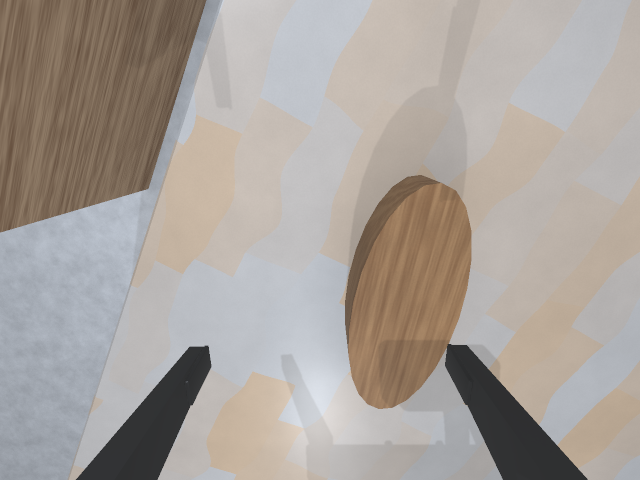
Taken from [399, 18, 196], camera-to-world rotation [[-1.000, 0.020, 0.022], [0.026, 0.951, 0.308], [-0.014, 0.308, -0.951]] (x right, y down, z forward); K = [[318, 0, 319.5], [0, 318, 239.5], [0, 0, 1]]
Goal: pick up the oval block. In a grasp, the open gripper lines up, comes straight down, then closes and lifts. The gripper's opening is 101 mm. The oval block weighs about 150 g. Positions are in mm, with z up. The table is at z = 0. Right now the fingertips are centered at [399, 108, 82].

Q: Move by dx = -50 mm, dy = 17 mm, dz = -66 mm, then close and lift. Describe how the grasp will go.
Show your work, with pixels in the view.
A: Open fingertips: [326, 309] and [485, 308]
Their height above the table: 16 mm
Way in: clear.
The fingers overlap it by 20 mm from their tips.
Width at the pads: 61 mm
Once gripped, the pads press on it about 5° from head-on.
Weight: about 150 g
Center of mass: [399, 295], 11 mm horizontally from the middle of where it's gripped
The pads can hold that.
Answer: It's held firmly, and lifts cleanly.

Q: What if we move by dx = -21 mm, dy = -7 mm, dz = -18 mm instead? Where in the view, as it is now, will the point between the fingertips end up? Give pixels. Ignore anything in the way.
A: [371, 317]

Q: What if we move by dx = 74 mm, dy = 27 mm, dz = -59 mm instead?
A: [210, 331]
